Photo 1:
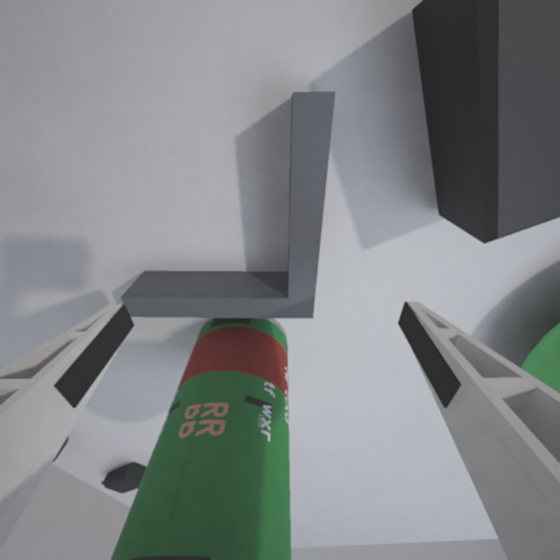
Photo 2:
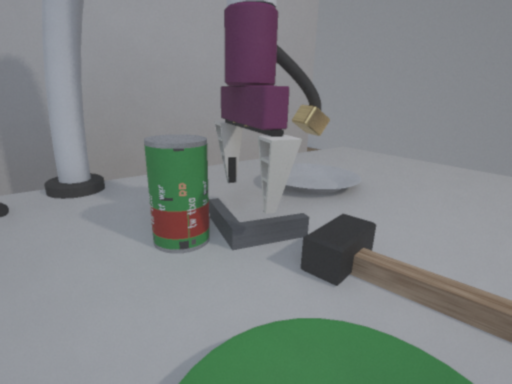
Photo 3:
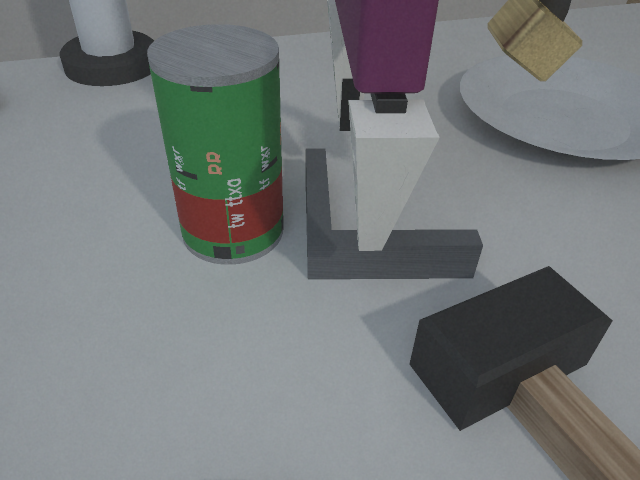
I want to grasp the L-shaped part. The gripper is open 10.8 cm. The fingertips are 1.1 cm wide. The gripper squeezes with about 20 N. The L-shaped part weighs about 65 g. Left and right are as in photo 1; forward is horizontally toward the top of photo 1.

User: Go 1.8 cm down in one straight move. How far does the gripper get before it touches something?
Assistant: All the way
